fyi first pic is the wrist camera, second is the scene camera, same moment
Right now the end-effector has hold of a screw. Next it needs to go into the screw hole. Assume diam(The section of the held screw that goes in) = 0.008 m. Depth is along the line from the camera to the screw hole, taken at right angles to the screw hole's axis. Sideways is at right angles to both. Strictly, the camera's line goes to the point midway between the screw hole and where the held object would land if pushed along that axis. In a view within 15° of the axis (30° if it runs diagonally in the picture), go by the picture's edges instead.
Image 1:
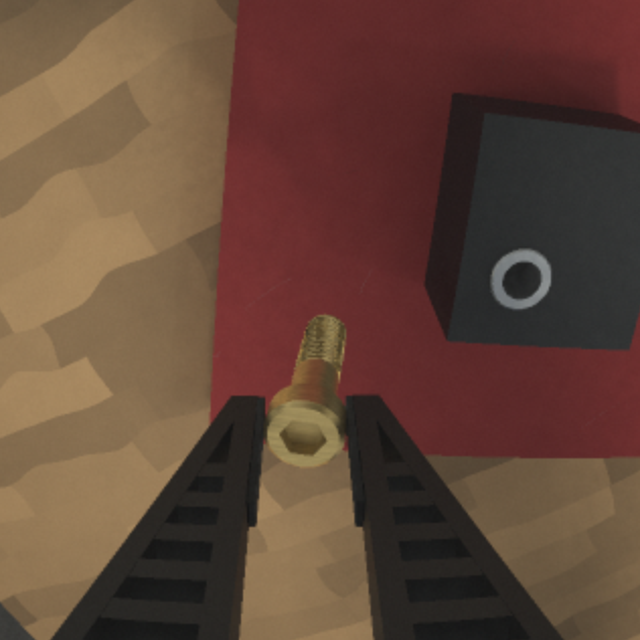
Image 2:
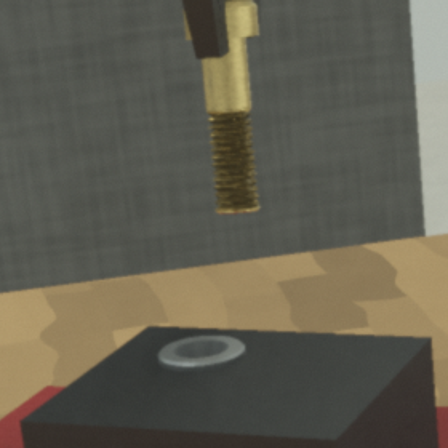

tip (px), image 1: (326, 331)
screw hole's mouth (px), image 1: (522, 280)
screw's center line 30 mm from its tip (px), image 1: (307, 418)
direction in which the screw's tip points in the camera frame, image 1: [0.12, -0.29, 0.95]
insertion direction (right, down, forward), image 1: [0.00, -0.27, 0.96]
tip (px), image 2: (237, 210)
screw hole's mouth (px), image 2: (201, 348)
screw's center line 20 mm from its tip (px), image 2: (227, 93)
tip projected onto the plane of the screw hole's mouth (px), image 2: (244, 271)
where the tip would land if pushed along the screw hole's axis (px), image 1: (324, 308)
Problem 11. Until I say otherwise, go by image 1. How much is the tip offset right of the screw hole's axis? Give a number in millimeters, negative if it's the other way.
-40
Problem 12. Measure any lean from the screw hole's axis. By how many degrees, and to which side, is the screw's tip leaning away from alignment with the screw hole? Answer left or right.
7 degrees, right
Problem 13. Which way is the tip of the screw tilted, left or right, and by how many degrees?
Right, 7 degrees
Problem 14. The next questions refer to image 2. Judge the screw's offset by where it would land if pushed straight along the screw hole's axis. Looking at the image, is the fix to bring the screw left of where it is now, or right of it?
The fix is to bring it left.
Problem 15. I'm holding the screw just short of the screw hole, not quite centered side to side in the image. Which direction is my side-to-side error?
Rightward.
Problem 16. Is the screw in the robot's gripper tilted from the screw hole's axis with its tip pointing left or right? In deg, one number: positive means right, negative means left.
-1
